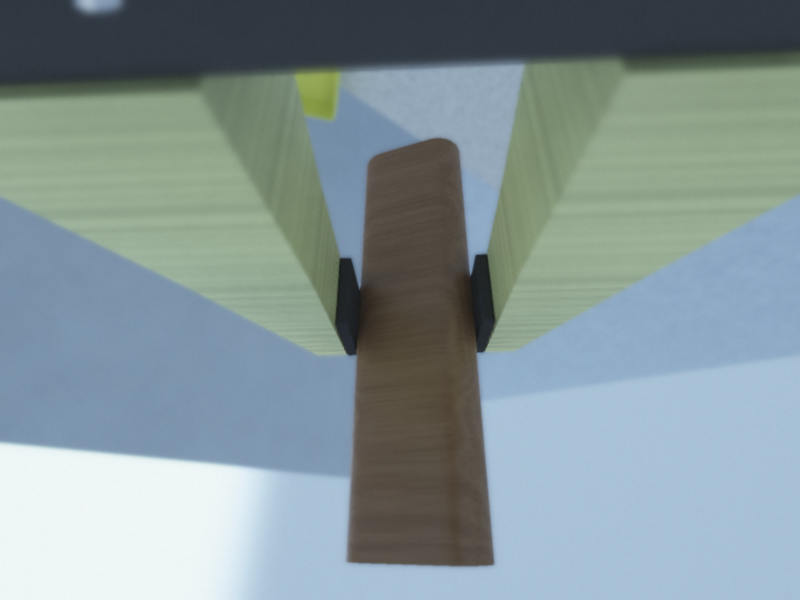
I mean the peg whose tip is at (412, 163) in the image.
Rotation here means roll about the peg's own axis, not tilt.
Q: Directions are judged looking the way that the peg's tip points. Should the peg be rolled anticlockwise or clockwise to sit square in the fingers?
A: Clockwise

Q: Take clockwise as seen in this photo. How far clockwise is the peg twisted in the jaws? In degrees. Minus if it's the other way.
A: -18

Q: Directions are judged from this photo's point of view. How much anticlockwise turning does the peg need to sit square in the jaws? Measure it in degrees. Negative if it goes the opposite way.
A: -18
